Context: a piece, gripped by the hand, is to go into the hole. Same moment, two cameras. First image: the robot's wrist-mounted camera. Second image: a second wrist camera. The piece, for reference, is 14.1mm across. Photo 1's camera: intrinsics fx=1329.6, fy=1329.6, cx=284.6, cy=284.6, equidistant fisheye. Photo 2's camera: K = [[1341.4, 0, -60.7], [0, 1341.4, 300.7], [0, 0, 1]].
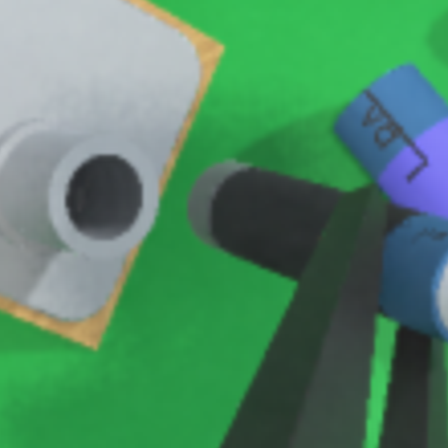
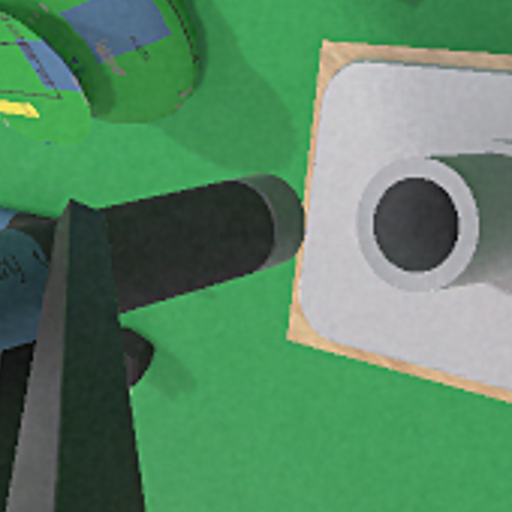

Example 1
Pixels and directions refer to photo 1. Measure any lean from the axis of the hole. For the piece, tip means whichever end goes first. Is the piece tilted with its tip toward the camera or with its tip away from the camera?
It's tilted 5° with its tip away from the camera.
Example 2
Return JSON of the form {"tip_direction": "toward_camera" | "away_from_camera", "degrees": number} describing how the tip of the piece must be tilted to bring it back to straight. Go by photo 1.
{"tip_direction": "toward_camera", "degrees": 5}
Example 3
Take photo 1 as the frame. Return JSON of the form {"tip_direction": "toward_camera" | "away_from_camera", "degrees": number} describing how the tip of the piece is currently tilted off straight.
{"tip_direction": "away_from_camera", "degrees": 5}
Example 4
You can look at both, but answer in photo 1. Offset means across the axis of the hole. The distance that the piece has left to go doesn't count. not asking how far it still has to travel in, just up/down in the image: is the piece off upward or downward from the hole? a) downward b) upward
b
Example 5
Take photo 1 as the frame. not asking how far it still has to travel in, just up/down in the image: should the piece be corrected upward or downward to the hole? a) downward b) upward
a
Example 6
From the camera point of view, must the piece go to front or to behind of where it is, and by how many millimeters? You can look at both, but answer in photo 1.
To front, 3.2 mm
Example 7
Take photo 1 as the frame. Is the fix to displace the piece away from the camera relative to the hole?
No
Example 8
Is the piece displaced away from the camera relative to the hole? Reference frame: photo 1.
Yes
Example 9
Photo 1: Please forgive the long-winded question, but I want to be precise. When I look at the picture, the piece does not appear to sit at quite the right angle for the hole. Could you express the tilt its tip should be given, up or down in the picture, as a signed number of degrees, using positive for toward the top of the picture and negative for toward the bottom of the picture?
-4°
